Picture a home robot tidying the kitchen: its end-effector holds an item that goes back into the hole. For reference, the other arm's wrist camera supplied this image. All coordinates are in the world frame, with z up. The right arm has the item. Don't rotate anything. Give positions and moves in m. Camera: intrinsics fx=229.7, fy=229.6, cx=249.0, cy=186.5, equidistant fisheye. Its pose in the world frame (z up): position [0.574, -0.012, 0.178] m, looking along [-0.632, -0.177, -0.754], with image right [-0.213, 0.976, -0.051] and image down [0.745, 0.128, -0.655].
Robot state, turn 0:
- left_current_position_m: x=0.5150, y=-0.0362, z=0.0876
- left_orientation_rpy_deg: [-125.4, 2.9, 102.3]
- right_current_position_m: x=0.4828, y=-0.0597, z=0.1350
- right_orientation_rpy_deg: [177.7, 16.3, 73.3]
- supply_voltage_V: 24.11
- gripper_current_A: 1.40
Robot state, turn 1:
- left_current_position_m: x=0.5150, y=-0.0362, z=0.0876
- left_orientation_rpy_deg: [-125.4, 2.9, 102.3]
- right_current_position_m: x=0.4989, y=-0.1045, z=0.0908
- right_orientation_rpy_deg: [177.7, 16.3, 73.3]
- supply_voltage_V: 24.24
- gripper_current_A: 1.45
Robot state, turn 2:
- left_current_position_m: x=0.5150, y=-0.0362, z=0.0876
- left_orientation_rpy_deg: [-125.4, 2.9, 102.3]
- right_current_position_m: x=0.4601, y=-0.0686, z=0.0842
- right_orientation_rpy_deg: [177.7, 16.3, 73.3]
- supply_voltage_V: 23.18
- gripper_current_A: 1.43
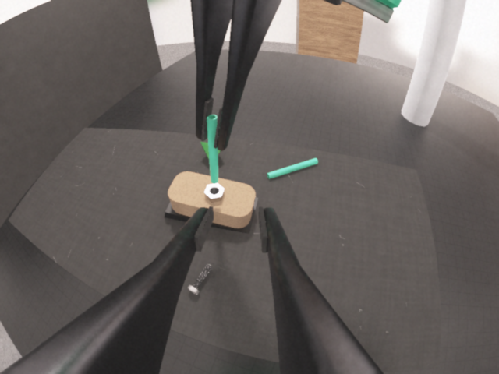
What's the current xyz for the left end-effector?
x=0.5150, y=-0.0362, z=0.0876
